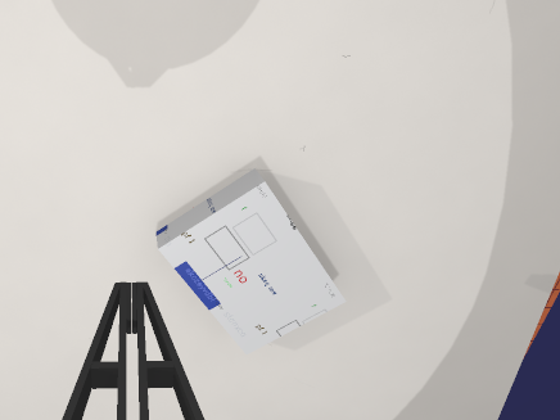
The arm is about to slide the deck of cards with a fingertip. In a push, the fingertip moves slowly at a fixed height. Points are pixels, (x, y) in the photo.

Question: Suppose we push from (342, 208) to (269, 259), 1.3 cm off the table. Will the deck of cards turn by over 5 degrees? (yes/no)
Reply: no
